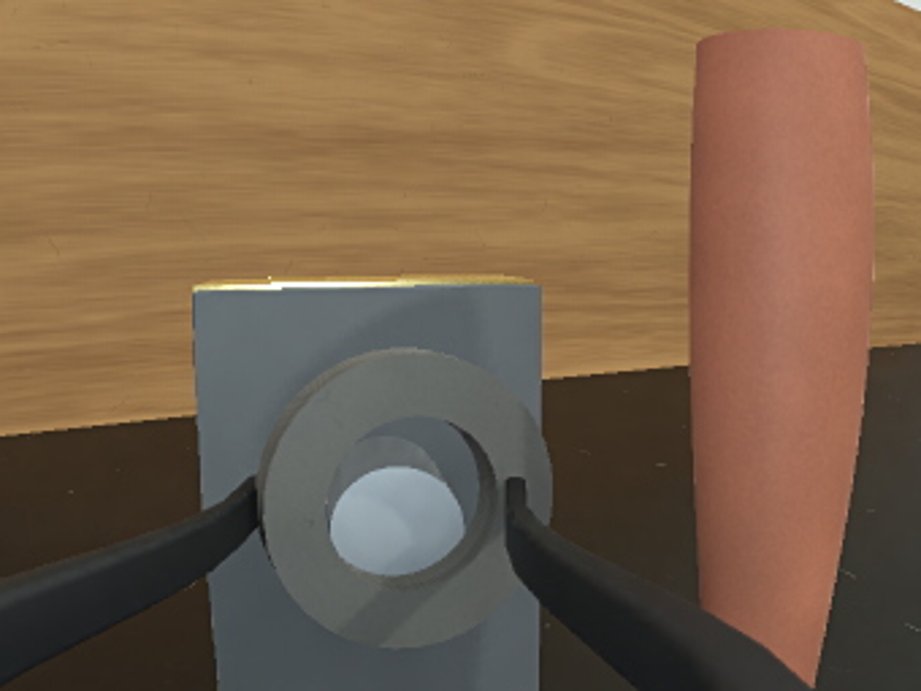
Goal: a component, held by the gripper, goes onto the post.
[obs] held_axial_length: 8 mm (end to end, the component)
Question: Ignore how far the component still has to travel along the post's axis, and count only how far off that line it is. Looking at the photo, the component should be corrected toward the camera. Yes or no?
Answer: No
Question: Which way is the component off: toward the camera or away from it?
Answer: Toward the camera, 8 mm.
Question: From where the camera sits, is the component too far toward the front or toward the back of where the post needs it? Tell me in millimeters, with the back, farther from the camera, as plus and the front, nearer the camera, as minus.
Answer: -8 mm
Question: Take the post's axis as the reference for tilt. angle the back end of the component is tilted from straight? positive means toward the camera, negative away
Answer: -3°
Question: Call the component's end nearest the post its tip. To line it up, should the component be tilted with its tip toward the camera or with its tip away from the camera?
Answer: Tilt it 3° with its tip away from the camera.
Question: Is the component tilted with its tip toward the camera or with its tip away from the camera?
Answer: It's tilted 3° with its tip toward the camera.
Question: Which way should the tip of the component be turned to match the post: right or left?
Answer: Right
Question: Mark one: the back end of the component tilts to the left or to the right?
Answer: right
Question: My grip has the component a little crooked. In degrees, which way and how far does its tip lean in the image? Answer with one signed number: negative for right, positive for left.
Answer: 11°
